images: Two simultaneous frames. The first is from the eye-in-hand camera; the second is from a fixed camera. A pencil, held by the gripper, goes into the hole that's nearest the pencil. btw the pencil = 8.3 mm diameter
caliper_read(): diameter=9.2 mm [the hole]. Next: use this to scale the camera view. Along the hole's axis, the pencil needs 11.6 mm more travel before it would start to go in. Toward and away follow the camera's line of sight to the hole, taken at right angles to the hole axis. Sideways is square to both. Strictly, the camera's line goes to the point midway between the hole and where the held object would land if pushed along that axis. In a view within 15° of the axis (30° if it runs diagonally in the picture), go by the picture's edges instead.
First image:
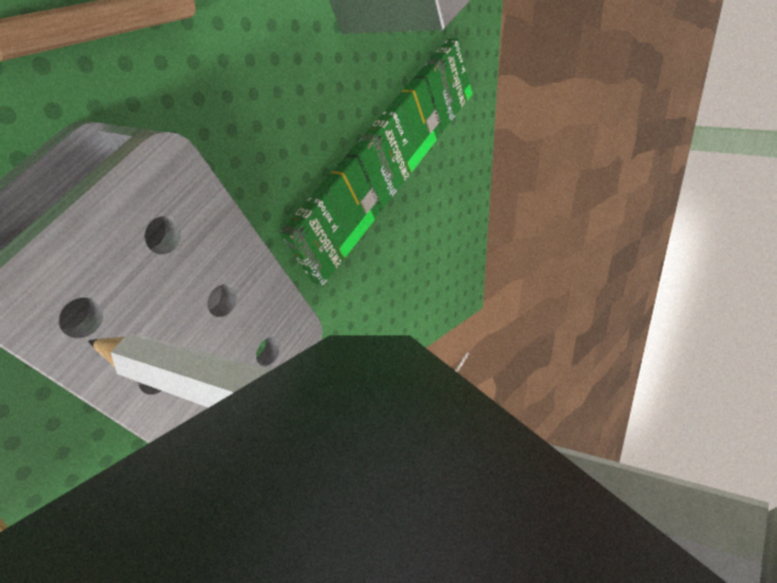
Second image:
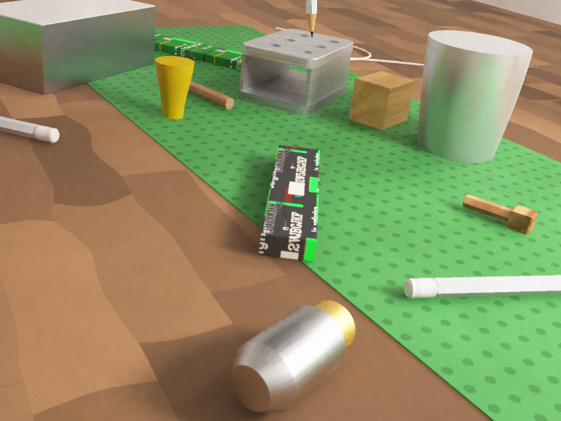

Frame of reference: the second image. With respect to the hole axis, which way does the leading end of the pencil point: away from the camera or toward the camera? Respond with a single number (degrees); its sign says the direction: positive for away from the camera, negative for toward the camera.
4
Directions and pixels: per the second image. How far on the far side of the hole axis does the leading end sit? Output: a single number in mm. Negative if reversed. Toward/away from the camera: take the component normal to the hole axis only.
-2.6
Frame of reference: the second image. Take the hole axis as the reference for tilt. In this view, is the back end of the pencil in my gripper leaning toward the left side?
Yes
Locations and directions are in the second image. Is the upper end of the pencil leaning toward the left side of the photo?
Yes
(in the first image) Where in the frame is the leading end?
(90, 341)
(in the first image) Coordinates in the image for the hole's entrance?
(81, 317)
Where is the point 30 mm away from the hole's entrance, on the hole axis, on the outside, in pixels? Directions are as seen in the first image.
(155, 362)
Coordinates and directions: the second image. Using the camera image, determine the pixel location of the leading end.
(312, 37)
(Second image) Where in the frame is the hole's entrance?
(306, 52)
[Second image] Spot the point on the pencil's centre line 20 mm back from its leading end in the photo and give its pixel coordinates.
(311, 8)
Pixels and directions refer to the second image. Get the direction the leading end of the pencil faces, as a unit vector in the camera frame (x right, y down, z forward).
[0.04, 0.87, 0.49]
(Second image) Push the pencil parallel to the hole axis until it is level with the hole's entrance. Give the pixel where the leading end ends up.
(309, 53)
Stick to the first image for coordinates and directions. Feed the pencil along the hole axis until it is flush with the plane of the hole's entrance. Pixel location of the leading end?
(64, 325)
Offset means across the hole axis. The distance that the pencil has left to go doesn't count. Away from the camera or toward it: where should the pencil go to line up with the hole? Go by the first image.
Away from it
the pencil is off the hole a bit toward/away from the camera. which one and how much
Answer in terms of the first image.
toward, 1.8 mm
